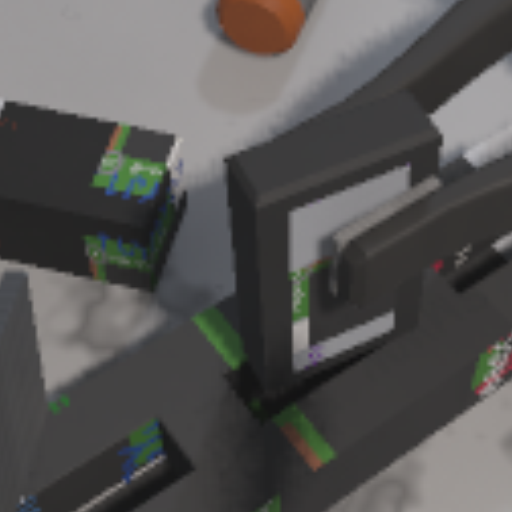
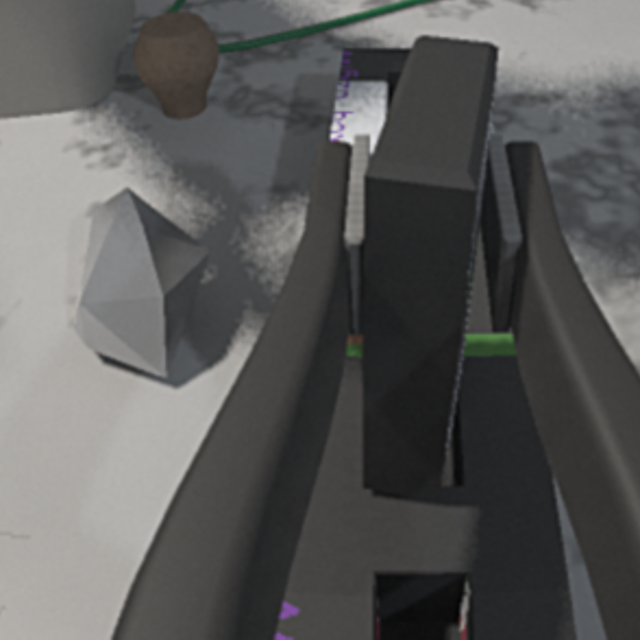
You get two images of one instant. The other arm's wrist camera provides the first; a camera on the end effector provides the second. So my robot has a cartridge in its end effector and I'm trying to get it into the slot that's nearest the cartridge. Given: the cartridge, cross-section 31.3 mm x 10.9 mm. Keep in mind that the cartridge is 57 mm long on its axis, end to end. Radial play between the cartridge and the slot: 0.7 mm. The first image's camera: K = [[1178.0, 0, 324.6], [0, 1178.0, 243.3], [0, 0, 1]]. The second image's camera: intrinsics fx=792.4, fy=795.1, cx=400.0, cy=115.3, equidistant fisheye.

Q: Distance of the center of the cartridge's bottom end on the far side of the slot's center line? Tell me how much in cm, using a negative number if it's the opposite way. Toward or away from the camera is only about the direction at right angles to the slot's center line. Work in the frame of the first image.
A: 0.22
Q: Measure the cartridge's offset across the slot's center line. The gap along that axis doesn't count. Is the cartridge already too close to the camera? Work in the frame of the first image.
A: No
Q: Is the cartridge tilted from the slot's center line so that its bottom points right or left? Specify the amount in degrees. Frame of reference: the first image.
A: 1 deg right
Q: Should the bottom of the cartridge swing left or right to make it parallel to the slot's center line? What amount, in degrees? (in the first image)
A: 1 deg left
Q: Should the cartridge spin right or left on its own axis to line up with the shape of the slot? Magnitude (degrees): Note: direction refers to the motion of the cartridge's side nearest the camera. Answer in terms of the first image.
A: 10 deg right
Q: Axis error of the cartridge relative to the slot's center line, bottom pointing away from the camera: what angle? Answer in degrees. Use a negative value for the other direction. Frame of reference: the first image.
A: -1
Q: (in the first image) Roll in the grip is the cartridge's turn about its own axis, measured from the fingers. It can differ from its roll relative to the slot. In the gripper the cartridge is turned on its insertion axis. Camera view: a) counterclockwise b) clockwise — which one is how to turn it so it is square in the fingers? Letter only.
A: a
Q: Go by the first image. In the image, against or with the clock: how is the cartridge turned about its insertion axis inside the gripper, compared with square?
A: with the clock
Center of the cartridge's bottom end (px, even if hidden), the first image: (329, 341)
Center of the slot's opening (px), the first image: (313, 352)
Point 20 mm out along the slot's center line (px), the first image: (316, 295)
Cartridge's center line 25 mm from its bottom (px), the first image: (331, 265)
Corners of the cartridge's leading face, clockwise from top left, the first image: (250, 354), (386, 296), (408, 329), (270, 390)
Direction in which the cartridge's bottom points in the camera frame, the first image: [-0.01, 0.59, 0.81]
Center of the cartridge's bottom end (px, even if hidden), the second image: (417, 416)
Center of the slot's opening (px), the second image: (418, 399)
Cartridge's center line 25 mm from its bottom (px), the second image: (426, 303)
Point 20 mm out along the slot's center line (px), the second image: (420, 312)
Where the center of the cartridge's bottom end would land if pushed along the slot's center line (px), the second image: (417, 417)
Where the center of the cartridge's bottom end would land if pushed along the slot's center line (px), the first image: (329, 342)
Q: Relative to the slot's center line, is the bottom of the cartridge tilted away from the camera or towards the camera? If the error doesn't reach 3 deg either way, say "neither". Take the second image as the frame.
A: neither
